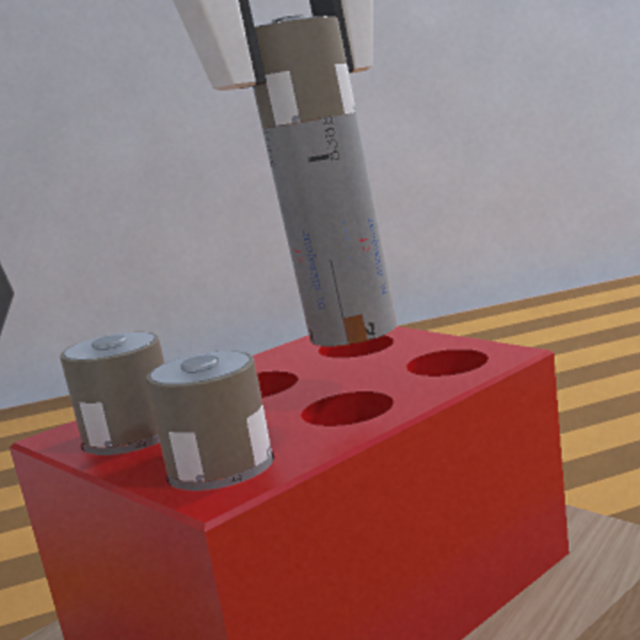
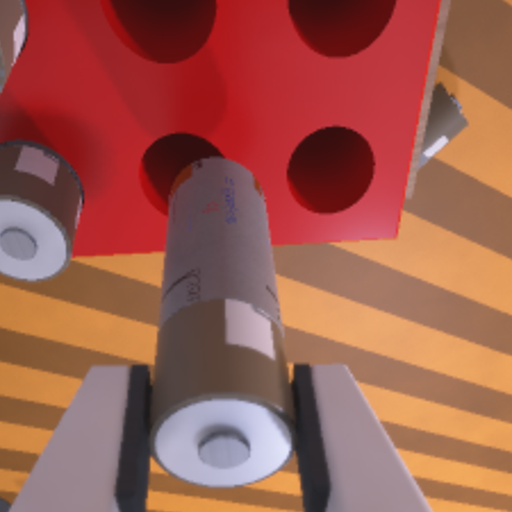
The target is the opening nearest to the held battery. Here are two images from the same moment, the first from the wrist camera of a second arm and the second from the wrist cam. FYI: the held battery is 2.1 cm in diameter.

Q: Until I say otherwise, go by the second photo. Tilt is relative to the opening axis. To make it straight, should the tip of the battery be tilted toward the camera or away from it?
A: The tip should be tilted 4° toward the camera.
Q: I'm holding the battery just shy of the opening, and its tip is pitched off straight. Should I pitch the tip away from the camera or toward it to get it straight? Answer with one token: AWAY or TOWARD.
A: TOWARD
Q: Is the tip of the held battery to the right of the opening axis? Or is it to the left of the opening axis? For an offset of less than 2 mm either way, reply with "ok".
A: Right
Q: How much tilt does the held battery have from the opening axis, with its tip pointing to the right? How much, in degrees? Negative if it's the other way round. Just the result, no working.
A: 1
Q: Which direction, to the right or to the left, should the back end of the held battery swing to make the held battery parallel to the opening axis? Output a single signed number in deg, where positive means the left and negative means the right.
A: -1
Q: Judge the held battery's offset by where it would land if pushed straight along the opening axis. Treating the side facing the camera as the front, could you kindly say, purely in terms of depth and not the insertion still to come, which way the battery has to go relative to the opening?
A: Toward the back
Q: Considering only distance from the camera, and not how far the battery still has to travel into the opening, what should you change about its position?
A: Move it farther from the camera
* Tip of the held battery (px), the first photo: [354, 333]
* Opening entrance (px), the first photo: [347, 408]
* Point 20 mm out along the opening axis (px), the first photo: [334, 326]
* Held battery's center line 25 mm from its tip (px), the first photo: [332, 229]
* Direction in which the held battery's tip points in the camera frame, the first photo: [0.16, 0.95, 0.28]
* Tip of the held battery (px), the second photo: [218, 206]
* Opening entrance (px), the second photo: [186, 180]
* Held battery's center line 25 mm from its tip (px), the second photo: [219, 268]
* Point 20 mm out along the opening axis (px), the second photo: [186, 227]
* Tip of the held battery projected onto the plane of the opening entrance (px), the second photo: [215, 169]
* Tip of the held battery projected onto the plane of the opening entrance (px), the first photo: [363, 396]
